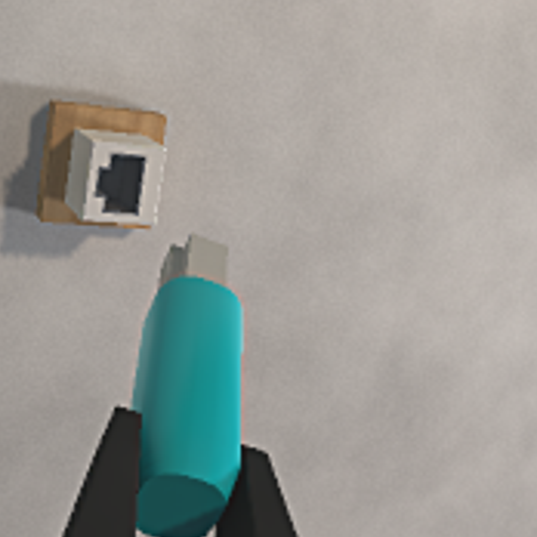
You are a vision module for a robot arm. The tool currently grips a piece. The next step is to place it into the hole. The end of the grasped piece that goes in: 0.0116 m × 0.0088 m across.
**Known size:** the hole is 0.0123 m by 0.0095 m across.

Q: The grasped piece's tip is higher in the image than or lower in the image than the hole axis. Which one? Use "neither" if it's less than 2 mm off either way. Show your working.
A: Tip at [196, 265], hole at [124, 184]
Gap along the axis ≈ 46.3 mm
Pushed straight in, it lands at [122, 202]
Its miss has a component of 18.3 px down in the image
Scale that way ≈ 4.52 px/mm
Offset = 18.3 / 4.52 = 4.0 mm
Answer: Lower
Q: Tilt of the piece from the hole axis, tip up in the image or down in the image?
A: Up
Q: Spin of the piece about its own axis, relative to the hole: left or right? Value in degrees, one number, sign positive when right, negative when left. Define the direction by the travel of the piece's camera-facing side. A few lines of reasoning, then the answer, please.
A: Across its tip, its midline runs from [172, 256] to [220, 274]
Matched to the hole, that would run from [171, 260] to [222, 270]
So it's rolled about 10° right
Answer: 10
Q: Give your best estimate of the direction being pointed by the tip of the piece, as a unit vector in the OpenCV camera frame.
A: [-0.06, -0.53, 0.85]
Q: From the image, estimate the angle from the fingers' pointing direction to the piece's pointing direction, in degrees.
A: 0°
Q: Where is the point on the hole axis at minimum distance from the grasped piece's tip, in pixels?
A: [199, 242]
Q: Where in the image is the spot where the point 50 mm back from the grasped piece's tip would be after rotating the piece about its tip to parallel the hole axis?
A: [340, 383]
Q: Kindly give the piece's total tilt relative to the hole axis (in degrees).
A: 28°
